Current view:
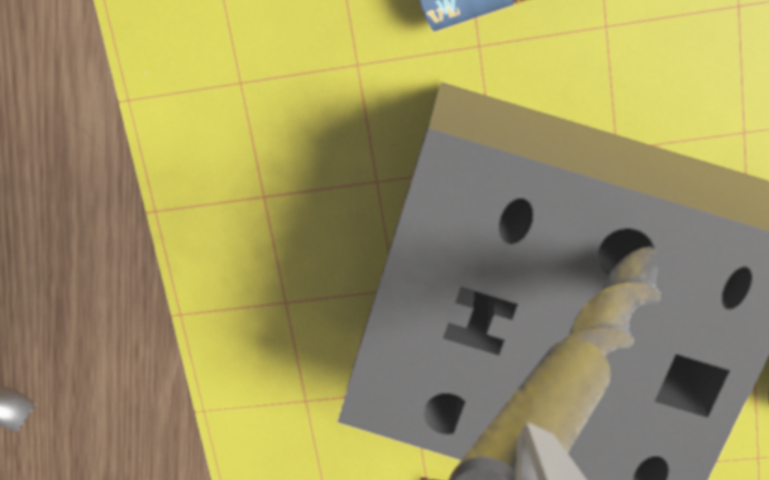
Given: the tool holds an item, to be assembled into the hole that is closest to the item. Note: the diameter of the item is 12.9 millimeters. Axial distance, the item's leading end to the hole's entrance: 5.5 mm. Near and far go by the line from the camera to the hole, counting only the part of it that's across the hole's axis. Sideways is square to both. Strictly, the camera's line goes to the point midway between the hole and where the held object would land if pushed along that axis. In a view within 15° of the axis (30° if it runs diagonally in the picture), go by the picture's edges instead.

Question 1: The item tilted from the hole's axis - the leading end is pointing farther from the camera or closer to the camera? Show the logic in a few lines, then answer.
Leading end at (645, 271)
50 mm back along its center line: (600, 335)
If it were straight, that would be at (673, 357)
The difference has a component of 35.9 px closer to the camera
At about 4.47 px/mm, that's 35.9 / 4.47 = 8.0 mm
Its rear end leans asin(8.0 / 50) = 9° that way, so its leading end points farther from the camera
Answer: farther
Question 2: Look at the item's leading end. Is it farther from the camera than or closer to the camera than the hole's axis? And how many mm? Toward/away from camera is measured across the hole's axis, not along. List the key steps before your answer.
Leading end at (645, 271), hole at (626, 254)
Gap along the axis ≈ 5.5 mm
Pushed straight in, it lands at (642, 264)
Its miss has a component of 13.7 px farther from the camera
Scale that way ≈ 3.78 px/mm
Offset = 13.7 / 3.78 = 3.6 mm
Answer: 3.6 mm farther
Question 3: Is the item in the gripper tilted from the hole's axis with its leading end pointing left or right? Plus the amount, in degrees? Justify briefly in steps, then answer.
Leading end at (645, 271)
50 mm back along its center line: (600, 335)
If it were straight, that would be at (673, 357)
The difference has a component of 62.7 px left
At about 5.05 px/mm, that's 62.7 / 5.05 = 12.4 mm
Its rear end leans asin(12.4 / 50) = 14° that way, so its leading end points right
Answer: 14° right
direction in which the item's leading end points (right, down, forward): [0.42, -0.30, 0.86]
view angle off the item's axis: 18°
